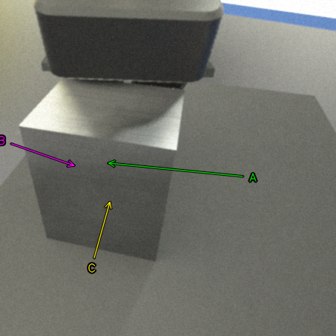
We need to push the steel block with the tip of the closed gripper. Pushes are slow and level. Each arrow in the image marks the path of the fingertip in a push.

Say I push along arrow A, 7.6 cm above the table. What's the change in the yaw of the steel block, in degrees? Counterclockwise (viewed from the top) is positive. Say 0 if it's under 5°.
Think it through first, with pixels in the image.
The push goes from (242, 176) to (108, 163).
In the image, it goes mostly left.
The center of mass is at (110, 169). Projected to the push's height, it's at (110, 123).
The push's line passes below the center of mass.
Pushing left, below the center of mass, turns it clockwise.
Answer: -36
